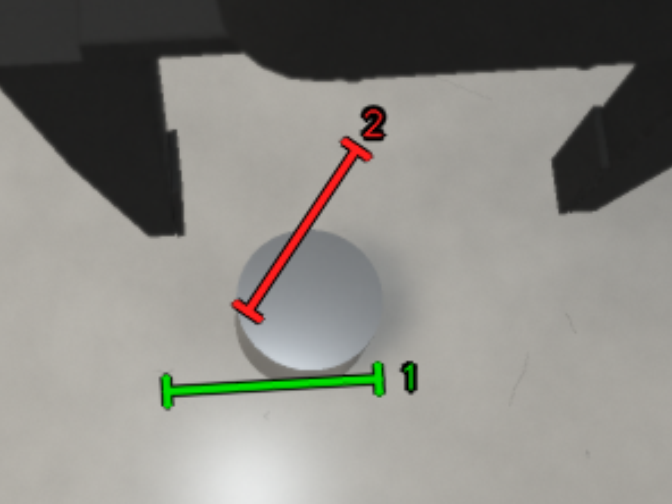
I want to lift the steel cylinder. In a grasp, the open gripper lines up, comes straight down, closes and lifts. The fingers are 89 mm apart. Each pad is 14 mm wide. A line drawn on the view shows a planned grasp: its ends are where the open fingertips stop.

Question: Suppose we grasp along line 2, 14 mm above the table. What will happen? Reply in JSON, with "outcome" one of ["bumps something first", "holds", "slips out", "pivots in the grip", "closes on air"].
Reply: {"outcome": "bumps something first"}
